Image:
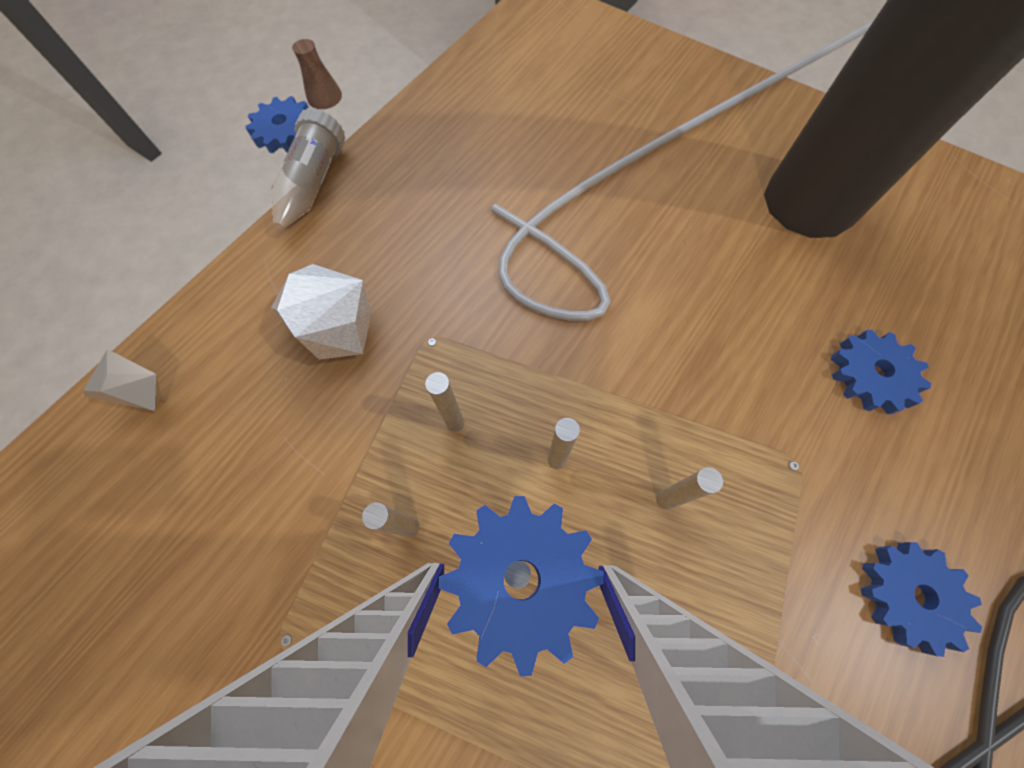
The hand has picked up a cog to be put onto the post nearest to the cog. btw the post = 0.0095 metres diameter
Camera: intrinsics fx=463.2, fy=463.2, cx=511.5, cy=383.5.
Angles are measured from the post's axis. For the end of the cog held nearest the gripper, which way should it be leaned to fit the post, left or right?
left
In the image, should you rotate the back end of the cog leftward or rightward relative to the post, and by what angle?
Leftward, 4°
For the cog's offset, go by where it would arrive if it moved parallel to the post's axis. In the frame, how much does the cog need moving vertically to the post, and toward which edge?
1.1 mm, toward the top edge
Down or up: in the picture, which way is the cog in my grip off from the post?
down
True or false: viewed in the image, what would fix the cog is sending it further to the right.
False
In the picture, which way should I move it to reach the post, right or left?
left
